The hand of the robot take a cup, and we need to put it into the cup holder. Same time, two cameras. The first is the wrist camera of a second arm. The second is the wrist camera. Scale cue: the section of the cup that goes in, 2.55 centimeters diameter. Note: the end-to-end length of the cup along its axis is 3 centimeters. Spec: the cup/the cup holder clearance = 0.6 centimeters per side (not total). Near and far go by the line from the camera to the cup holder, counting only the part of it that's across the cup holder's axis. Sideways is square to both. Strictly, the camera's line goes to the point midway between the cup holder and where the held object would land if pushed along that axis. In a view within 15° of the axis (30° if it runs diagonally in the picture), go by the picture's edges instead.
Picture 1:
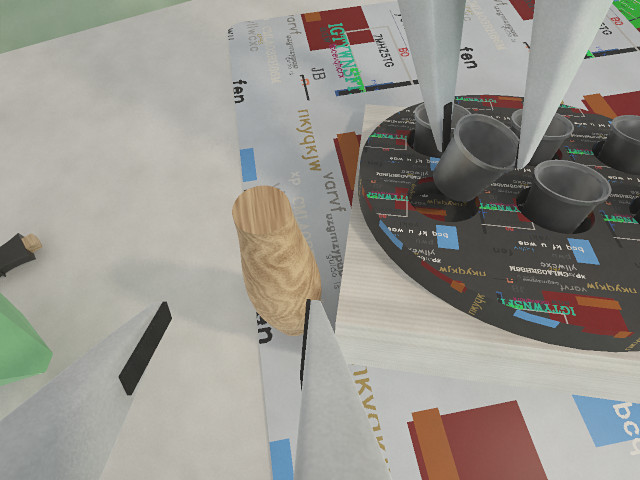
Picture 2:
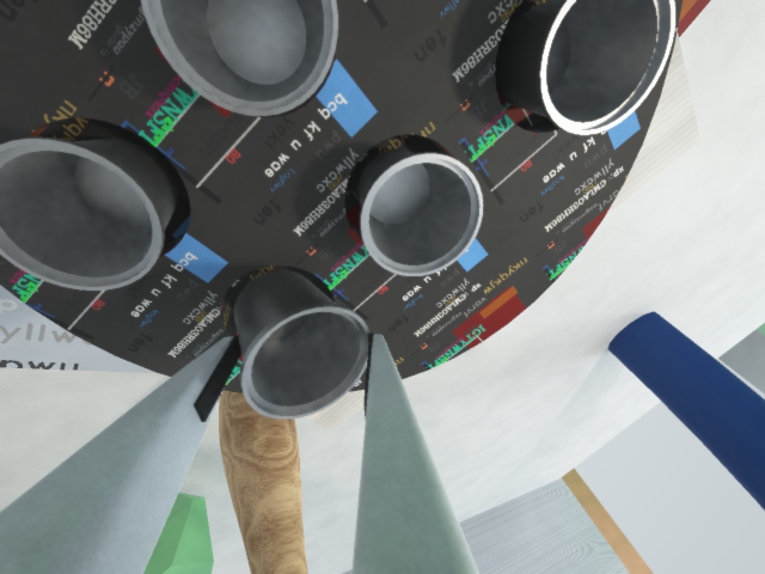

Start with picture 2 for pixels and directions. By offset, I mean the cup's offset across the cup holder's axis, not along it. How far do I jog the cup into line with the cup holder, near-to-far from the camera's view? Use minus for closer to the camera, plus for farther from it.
+7.5 mm

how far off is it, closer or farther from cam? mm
closer, 7.5 mm

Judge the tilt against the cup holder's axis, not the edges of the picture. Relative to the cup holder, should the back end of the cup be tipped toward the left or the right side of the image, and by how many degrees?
Toward the left side, 18 degrees

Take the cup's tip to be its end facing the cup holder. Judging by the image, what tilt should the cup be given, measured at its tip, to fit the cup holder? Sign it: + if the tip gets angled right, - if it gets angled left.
18°

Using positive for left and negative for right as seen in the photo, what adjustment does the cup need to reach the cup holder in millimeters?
-1.2 mm

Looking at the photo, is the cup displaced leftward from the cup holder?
Yes

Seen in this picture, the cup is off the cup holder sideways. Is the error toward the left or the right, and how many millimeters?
Toward the left, 1.2 mm

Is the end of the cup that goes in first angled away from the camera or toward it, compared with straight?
away

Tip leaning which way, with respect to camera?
Away from the camera.
